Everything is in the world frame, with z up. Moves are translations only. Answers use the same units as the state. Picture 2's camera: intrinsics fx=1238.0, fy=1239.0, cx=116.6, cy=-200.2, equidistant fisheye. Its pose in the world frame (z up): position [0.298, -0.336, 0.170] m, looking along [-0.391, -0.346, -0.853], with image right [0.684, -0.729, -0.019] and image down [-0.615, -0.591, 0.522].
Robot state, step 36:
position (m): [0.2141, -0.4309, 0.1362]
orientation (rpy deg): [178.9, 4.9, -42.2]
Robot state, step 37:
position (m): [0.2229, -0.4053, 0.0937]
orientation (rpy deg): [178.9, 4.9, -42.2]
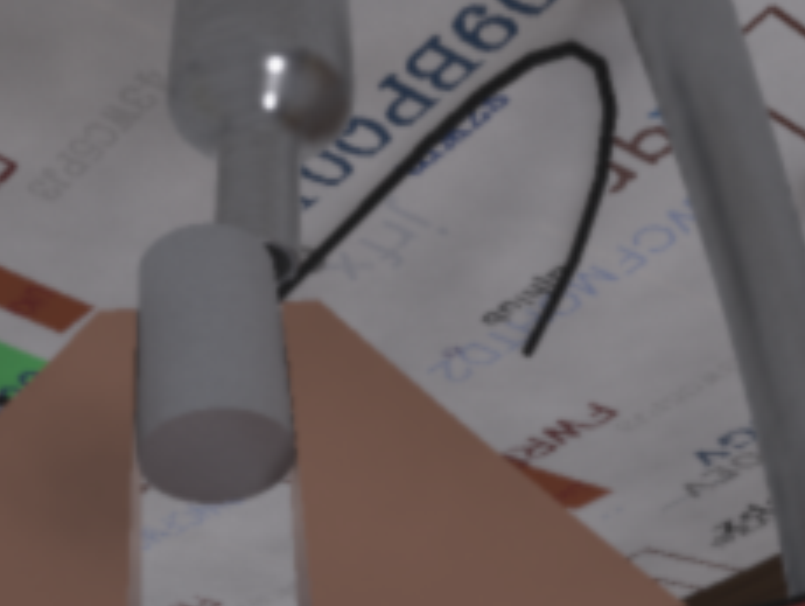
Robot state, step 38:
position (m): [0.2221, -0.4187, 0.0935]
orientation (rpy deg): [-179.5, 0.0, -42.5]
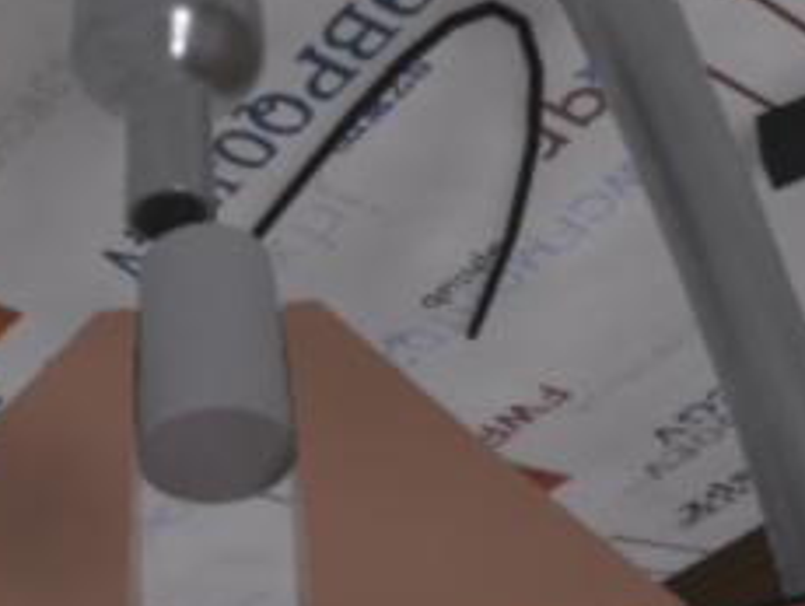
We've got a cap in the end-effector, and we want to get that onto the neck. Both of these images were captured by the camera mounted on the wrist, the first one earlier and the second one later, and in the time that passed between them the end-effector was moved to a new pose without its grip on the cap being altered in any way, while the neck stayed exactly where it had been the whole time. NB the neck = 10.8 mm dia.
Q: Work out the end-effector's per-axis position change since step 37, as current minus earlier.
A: [-0.0008, -0.0134, -0.0002]
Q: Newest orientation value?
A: [-179.5, 0.0, -42.5]
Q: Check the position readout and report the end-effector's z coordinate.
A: 0.0935
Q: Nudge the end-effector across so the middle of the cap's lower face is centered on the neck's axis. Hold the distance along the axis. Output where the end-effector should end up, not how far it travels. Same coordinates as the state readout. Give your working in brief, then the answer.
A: Now at [0.2221, -0.4187, 0.0935]
Move by [-0.0024, 0.0029, 0.0000]
x: 0.2221 - 0.0024 = 0.2197
y: -0.4187 + 0.0029 = -0.4158
z: 0.0935 + 0.0000 = 0.0935
=> [0.2197, -0.4158, 0.0935]
